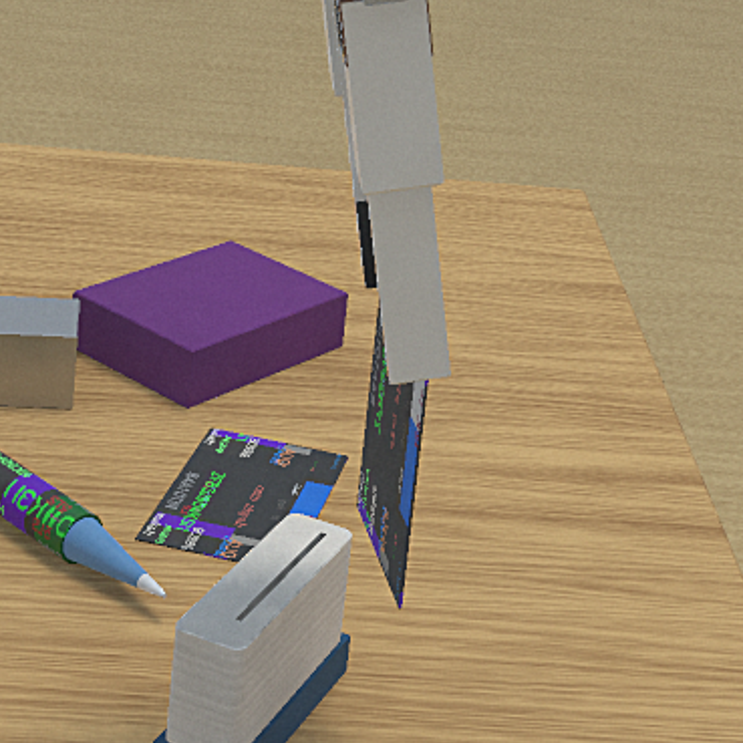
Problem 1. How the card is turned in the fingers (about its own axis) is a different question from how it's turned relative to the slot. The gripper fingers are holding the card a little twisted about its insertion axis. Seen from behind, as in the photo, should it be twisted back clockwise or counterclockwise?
Clockwise

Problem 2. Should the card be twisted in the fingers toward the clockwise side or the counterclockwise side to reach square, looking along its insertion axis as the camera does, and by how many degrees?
the clockwise side, 6 degrees

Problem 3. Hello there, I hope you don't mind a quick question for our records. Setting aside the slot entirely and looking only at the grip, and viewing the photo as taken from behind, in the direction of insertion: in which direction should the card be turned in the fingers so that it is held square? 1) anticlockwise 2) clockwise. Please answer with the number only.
2

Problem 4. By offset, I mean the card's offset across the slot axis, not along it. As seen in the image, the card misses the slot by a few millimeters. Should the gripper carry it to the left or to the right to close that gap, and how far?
To the left, 26.4 mm

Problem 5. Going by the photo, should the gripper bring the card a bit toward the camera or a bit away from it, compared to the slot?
A bit away from the camera, 10.0 mm.

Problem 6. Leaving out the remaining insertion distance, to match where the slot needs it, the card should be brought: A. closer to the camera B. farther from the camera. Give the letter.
B

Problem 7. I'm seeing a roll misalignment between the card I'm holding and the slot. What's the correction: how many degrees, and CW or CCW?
37° CW

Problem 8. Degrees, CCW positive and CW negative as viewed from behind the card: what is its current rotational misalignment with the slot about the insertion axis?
37°
